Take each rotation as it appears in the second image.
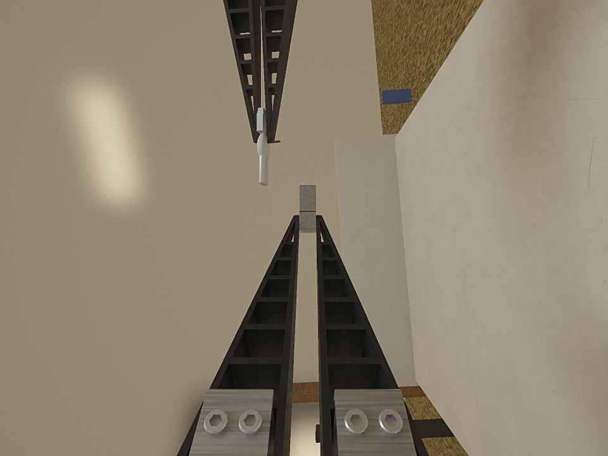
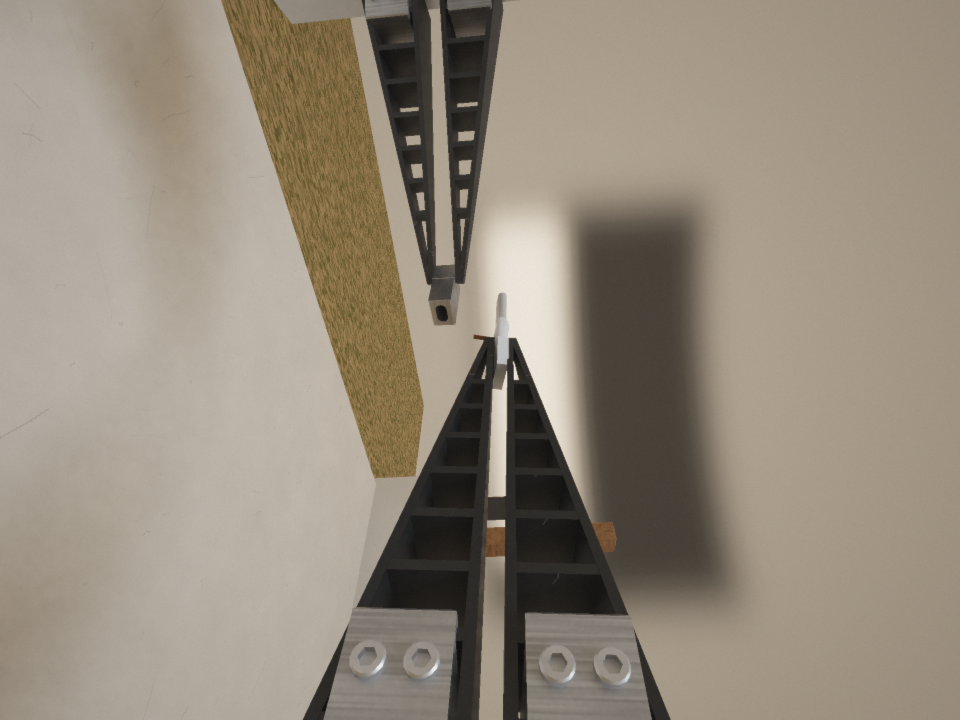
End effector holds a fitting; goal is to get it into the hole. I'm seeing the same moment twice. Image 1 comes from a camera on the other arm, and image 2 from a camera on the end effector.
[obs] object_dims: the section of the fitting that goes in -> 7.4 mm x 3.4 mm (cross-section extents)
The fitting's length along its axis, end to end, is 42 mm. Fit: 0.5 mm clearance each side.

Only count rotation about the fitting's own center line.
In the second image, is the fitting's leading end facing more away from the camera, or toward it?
Away
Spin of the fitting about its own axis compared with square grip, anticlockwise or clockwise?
Clockwise
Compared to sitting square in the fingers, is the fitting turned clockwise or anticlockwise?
Clockwise
